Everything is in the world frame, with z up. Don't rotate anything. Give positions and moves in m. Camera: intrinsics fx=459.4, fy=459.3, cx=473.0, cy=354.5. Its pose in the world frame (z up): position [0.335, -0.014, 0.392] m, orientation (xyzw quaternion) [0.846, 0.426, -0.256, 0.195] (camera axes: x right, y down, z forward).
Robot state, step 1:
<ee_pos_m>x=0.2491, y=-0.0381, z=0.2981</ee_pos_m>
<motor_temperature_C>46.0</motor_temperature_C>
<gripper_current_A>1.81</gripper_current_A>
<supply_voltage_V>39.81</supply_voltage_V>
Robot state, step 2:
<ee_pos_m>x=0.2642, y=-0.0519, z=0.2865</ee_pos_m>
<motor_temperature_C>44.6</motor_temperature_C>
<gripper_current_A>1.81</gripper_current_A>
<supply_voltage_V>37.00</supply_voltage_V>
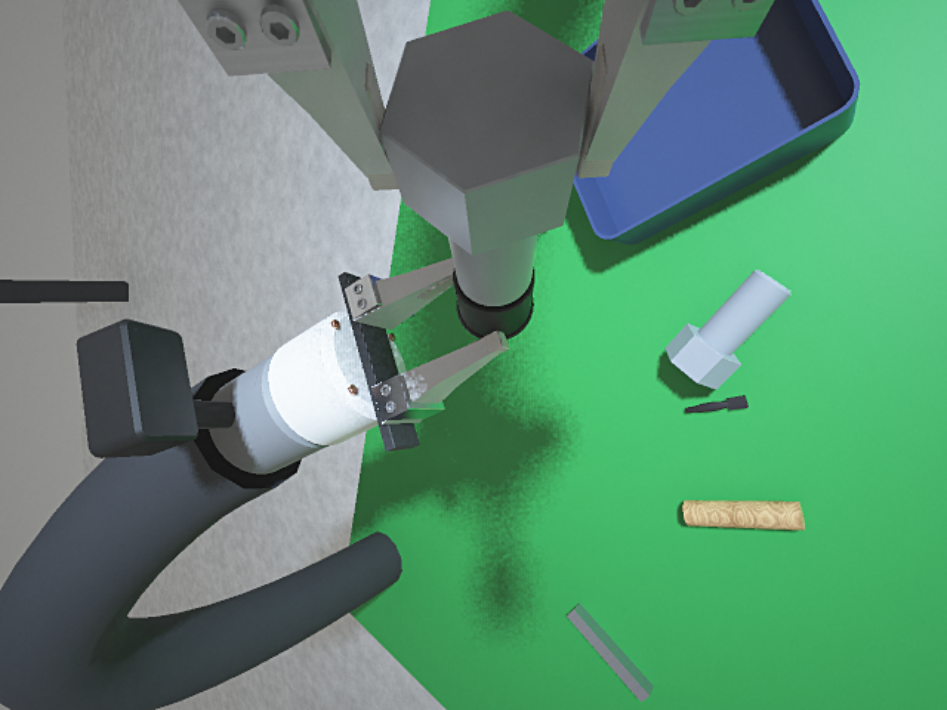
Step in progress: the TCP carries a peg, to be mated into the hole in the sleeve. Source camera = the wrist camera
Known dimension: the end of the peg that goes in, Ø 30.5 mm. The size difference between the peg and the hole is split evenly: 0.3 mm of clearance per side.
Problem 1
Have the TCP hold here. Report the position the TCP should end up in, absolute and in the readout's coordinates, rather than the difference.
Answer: x=0.2642, y=-0.0519, z=0.2865

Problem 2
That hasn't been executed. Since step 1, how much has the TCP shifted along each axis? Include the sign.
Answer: x=0.0151, y=-0.0138, z=-0.0116

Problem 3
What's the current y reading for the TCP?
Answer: -0.0519 m
